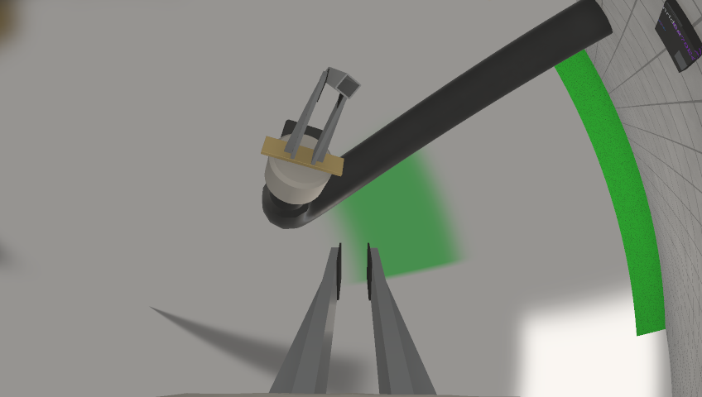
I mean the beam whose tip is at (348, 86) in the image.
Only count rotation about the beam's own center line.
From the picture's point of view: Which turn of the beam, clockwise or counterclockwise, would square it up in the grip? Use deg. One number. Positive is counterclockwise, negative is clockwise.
+20

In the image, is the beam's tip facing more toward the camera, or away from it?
toward
